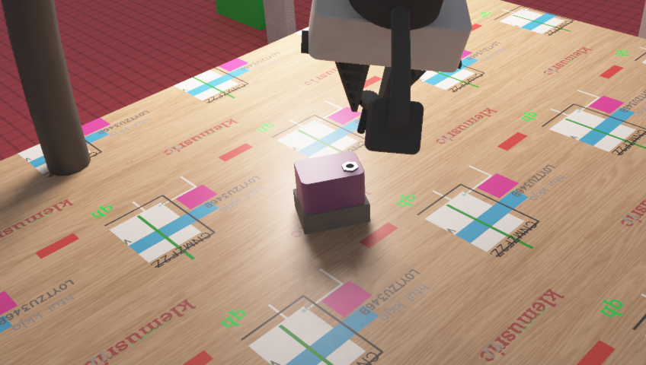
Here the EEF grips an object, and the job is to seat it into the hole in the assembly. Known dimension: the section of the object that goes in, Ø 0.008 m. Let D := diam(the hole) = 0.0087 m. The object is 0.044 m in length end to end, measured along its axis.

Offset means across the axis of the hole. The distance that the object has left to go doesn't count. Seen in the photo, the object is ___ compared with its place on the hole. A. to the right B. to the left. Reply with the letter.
A
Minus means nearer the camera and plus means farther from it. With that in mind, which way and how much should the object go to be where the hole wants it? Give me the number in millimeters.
+4.7 mm
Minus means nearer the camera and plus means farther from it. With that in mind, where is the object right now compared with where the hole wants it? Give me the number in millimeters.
-4.7 mm
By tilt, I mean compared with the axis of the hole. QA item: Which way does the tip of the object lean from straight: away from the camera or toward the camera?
The tip leans 15° away from the camera.
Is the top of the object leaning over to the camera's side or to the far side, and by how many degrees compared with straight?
To the camera's side, 15 degrees.
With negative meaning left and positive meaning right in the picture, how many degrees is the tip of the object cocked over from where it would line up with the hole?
-11°
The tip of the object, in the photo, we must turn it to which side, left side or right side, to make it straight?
right
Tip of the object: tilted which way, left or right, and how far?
11° to the left
